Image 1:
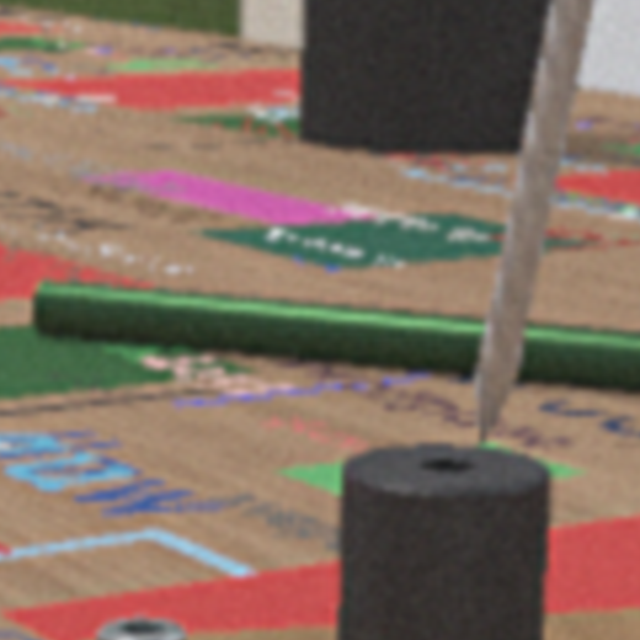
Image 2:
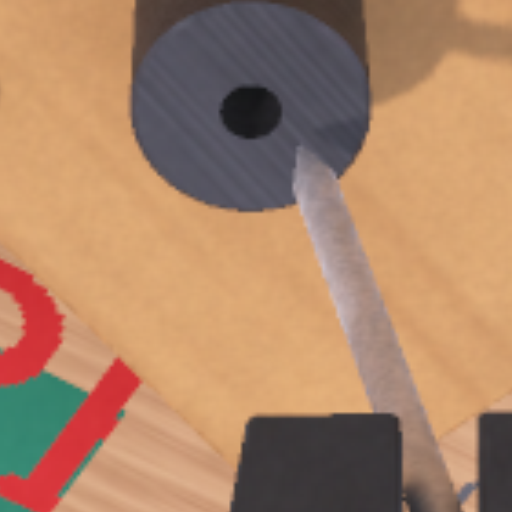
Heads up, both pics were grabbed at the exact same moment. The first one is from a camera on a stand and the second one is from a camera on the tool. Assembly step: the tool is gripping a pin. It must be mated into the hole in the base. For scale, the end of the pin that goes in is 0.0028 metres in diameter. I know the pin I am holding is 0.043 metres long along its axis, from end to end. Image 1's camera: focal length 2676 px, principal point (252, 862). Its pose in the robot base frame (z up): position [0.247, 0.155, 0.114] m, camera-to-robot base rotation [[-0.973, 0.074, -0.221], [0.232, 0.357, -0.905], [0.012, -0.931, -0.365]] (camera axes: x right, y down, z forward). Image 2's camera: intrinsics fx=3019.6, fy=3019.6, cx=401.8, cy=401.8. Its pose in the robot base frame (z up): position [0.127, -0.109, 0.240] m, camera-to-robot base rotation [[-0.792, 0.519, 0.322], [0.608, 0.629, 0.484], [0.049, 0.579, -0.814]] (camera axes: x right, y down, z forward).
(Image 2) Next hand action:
Swing the pin's back end 10° left and 3° closer to the camera, pivoting on its tip. Move the pin 3.2 mm left and 1.4 mm closer to the camera. Then push it straight in.
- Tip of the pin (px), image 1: (482, 442)
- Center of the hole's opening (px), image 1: (446, 465)
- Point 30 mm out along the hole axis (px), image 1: (463, 42)
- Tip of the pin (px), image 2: (301, 147)
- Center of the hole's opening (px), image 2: (251, 112)
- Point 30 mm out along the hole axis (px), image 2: (255, 377)
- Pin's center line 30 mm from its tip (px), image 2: (407, 434)
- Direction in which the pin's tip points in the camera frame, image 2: [-0.23, -0.61, 0.76]
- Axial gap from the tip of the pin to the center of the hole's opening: 2.4 mm
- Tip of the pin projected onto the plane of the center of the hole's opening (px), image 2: (300, 129)
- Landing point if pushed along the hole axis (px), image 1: (481, 473)
